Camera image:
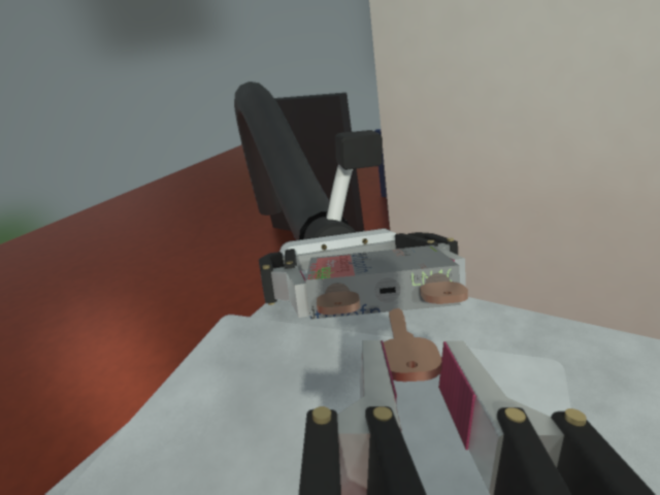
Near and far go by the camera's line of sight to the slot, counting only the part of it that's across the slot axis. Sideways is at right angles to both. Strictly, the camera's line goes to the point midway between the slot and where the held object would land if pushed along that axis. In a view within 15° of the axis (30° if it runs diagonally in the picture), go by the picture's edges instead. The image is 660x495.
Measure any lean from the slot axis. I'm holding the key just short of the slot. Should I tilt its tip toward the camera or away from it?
Away from the camera.
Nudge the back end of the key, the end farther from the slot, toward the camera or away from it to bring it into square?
Toward the camera
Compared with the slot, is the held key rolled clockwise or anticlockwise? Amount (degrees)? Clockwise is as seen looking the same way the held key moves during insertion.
Clockwise, 0.6 deg
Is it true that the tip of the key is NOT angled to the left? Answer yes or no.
yes
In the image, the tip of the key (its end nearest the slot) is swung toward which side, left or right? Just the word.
right
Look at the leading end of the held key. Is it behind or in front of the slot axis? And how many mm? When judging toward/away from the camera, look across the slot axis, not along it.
0.0 mm
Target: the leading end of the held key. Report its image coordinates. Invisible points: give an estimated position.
(396, 311)
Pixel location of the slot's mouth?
(387, 290)
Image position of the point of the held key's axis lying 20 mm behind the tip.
(403, 334)
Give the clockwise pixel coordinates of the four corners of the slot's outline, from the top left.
(379, 288), (395, 286), (395, 292), (379, 294)
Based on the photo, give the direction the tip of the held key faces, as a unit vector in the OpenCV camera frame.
[0.04, -0.32, 0.95]
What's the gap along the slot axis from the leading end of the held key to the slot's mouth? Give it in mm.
29.7 mm
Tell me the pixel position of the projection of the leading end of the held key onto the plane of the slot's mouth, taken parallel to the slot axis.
(387, 290)
